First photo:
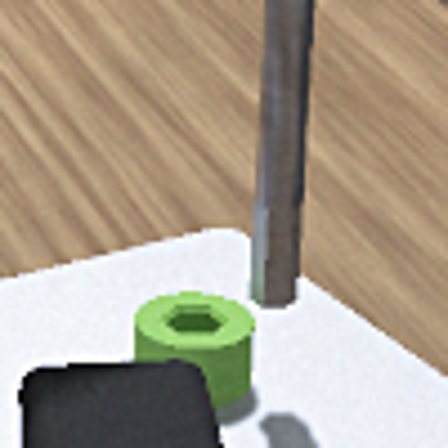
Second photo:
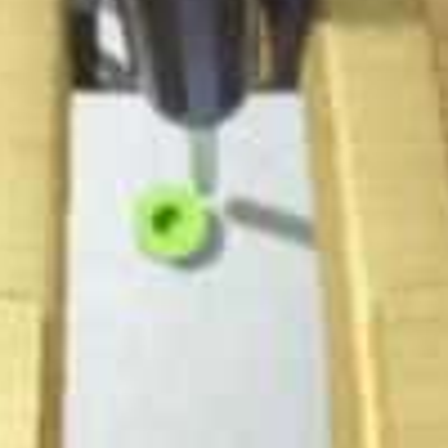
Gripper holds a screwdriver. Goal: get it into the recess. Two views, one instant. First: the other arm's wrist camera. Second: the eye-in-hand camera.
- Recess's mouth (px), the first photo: (194, 319)
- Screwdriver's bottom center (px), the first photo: (273, 301)
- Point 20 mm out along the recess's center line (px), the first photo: (203, 124)
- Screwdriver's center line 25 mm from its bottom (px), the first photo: (287, 44)
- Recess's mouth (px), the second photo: (168, 220)
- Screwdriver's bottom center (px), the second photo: (205, 184)
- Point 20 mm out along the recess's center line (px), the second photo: (171, 194)
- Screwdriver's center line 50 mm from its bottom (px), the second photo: (196, 75)
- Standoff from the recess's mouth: 3.2 mm
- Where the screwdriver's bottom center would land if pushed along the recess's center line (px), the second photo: (204, 188)
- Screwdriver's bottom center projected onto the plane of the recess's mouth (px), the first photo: (271, 331)
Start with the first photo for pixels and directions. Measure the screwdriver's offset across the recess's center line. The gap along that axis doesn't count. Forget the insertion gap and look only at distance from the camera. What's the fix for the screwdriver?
Move it away from the camera.
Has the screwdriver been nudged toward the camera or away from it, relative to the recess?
Toward it
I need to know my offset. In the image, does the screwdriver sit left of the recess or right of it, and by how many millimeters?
Right of it, 7.2 mm
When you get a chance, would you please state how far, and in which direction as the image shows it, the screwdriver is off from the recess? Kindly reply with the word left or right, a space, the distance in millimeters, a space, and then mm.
right 7.2 mm
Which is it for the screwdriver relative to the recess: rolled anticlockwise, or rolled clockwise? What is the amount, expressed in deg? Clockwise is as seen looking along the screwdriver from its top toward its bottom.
Can't tell exactly from this view: somewhere between 14.0 degrees clockwise and 21.0 degrees anticlockwise. A closer look or another angle would help.
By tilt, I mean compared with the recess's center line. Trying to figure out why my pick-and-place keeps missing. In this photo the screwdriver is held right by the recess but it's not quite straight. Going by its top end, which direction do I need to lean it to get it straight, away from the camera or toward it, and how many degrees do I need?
Toward the camera, 4.4°
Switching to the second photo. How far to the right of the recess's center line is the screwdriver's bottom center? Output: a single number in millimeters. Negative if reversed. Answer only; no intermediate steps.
5.6
